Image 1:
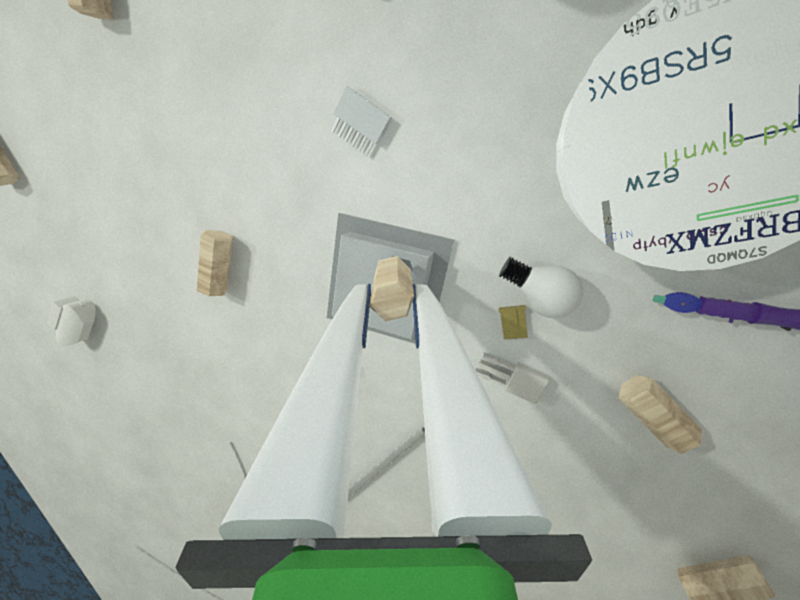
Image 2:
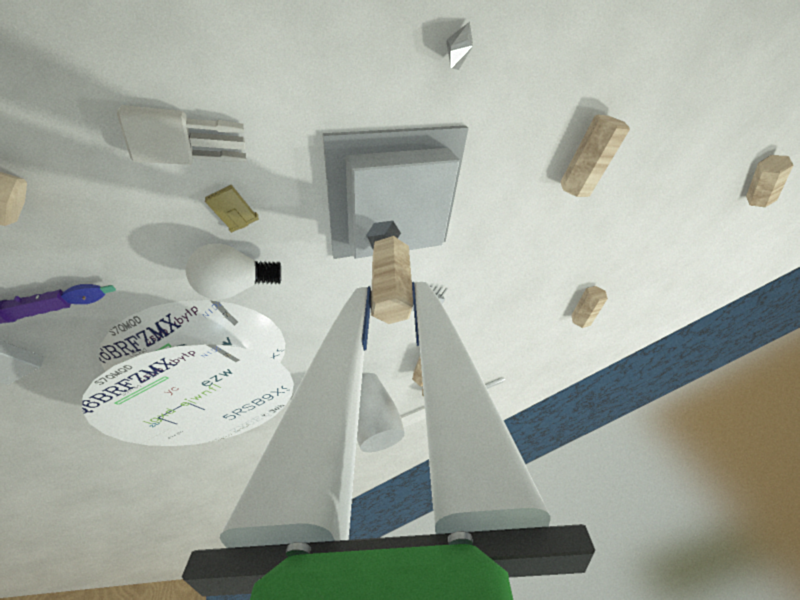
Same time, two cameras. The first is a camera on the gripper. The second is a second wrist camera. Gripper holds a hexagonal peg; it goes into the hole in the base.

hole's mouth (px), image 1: [398, 273]
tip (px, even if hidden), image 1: [392, 273]
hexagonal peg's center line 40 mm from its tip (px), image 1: [391, 297]
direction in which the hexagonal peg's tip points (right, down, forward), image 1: [-0.02, -0.36, 0.93]
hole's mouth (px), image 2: [382, 235]
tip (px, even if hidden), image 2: [390, 250]
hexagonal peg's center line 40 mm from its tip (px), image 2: [391, 302]
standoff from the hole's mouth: 10.6 mm
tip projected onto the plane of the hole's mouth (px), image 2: [385, 239]
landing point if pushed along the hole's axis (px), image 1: [397, 268]
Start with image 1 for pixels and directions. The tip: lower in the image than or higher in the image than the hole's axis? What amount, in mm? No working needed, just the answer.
higher, 2.8 mm
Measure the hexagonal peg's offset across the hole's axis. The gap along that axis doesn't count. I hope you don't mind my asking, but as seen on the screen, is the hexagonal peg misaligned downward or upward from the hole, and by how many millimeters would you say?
Upward, 2.8 mm
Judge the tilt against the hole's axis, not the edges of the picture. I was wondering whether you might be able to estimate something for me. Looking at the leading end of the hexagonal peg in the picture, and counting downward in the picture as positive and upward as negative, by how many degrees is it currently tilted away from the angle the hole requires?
-2°
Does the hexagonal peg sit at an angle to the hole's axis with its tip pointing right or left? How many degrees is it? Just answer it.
left, 16 degrees
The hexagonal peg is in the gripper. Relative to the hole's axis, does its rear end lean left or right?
right
